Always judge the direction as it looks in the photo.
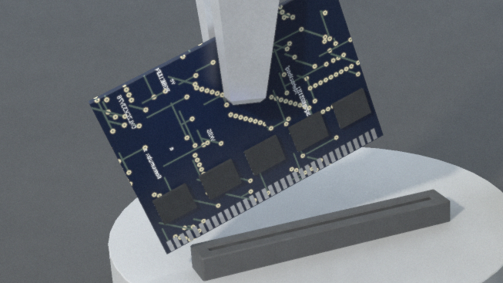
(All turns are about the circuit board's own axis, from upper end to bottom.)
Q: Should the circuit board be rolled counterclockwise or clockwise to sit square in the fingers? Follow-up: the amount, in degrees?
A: Counterclockwise, 2 deg
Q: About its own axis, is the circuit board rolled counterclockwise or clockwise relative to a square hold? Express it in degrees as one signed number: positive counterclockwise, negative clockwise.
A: -2
